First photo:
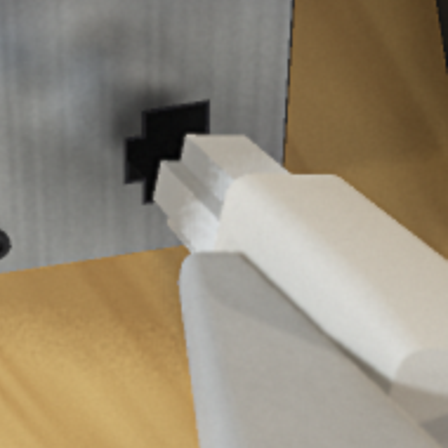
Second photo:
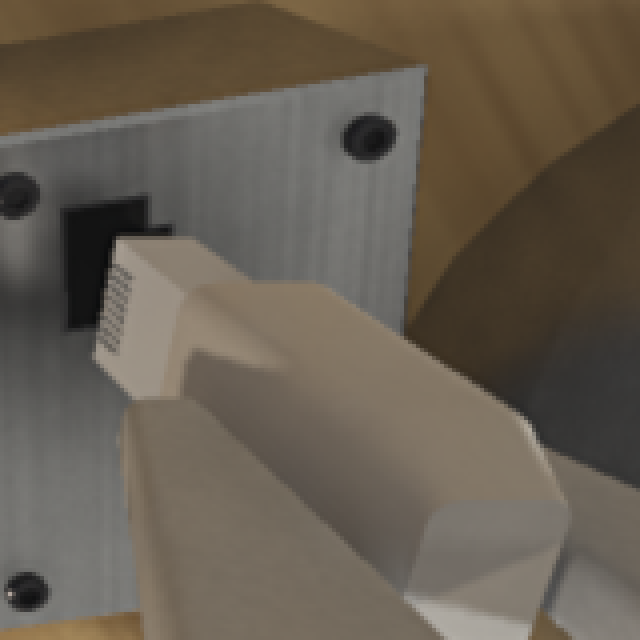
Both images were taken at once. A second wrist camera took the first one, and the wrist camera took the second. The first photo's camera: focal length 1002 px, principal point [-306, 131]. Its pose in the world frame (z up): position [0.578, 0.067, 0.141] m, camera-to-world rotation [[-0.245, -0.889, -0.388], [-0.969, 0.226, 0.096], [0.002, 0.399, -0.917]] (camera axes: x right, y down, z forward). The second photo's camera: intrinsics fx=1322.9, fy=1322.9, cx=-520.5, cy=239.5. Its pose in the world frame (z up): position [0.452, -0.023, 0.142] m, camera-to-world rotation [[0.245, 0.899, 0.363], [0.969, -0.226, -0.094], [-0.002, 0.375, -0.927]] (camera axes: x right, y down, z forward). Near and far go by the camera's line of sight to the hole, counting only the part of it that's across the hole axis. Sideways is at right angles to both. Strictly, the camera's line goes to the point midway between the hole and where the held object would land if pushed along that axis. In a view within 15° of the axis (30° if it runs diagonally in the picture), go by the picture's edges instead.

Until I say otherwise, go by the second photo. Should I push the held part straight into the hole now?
No. Twist the held part 10° counterclockwise, as seen from its rear end. Then guide it straight in.
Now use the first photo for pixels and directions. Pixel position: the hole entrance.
[175, 153]
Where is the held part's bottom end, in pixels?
[203, 179]
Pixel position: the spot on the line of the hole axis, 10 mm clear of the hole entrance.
[213, 189]
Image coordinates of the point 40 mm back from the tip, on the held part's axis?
[426, 401]
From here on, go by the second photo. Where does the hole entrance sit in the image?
[105, 265]
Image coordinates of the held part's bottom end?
[141, 298]
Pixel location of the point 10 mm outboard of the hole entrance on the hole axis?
[155, 310]
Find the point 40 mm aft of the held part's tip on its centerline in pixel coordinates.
[461, 572]
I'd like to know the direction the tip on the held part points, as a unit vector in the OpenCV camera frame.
[-0.02, -0.37, 0.93]
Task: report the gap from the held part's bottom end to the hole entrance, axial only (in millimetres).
7.4 mm
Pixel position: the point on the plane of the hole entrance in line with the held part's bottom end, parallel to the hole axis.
[104, 265]
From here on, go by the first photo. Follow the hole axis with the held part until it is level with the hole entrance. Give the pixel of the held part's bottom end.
[175, 153]
